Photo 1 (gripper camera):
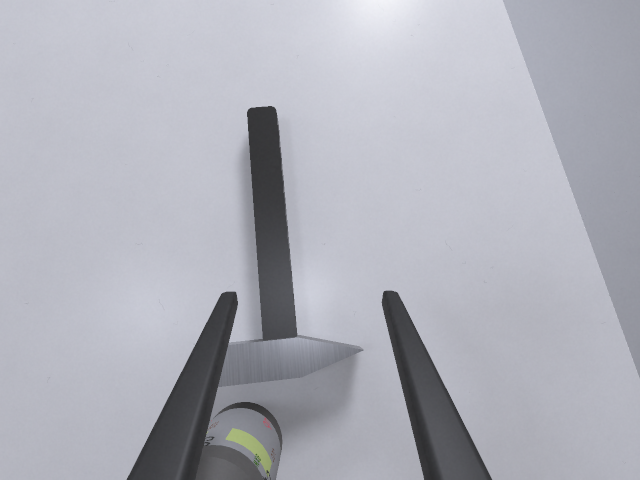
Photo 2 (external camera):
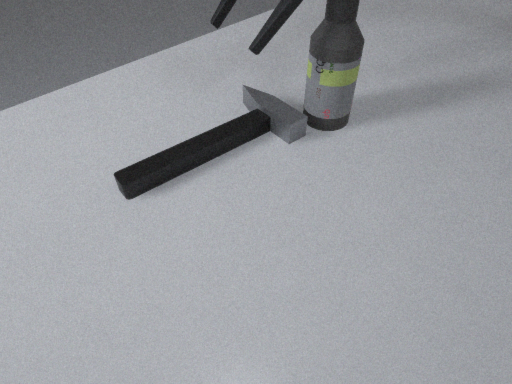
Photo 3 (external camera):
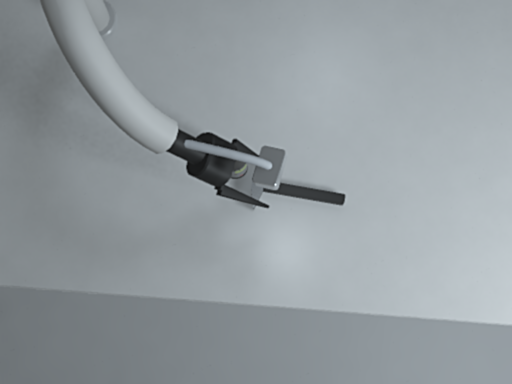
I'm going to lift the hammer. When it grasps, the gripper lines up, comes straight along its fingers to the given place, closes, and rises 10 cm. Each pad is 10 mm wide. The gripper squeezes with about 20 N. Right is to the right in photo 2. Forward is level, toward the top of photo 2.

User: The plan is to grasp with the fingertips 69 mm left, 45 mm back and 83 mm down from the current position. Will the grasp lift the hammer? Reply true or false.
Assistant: false
